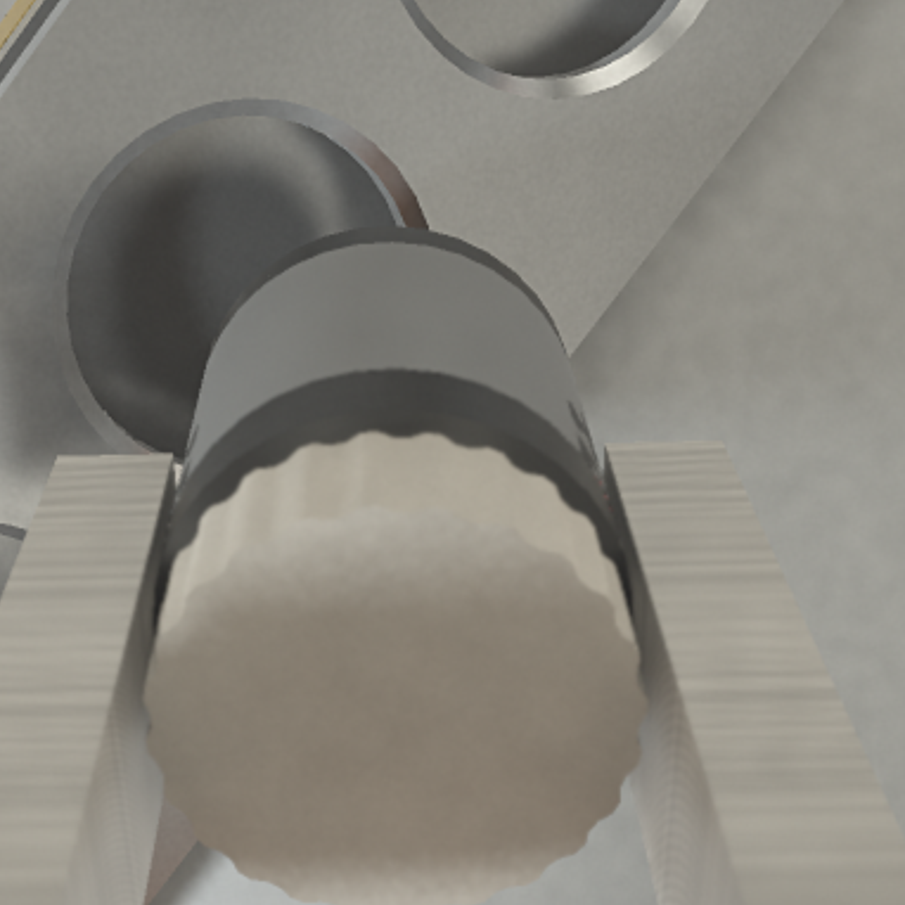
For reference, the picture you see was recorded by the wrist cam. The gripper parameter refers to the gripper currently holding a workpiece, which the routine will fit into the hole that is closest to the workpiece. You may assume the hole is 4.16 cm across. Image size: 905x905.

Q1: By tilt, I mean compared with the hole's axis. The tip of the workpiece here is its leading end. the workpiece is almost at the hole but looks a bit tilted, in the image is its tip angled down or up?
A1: its tip is angled up.

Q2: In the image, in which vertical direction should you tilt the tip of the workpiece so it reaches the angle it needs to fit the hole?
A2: Down

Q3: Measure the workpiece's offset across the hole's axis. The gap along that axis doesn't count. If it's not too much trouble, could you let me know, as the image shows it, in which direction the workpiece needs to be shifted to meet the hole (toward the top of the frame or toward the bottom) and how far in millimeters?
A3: Toward the top of the frame, 8 mm

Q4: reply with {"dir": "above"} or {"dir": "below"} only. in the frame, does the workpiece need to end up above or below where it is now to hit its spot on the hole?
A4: {"dir": "above"}

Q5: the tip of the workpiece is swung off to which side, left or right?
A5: right

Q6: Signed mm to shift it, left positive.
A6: 11 mm
